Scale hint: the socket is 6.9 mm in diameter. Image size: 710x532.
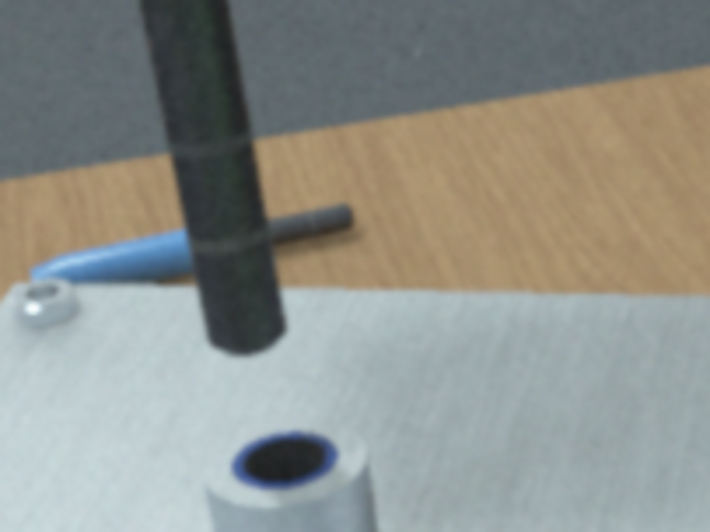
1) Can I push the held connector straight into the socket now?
Not yet. Swing the held connector's rear end 5 degrees towards the camera, pivoting on its bottom. Shift the held connector 1.3 mm right and 1.0 mm towards the camera. Then slide it straight in.
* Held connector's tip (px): (249,344)
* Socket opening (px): (285,460)
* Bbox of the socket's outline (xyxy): [242, 437, 327, 484]
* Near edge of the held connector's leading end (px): (251,356)
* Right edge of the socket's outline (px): (327,453)
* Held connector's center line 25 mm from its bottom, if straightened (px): (198,40)
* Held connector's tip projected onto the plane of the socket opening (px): (268,456)
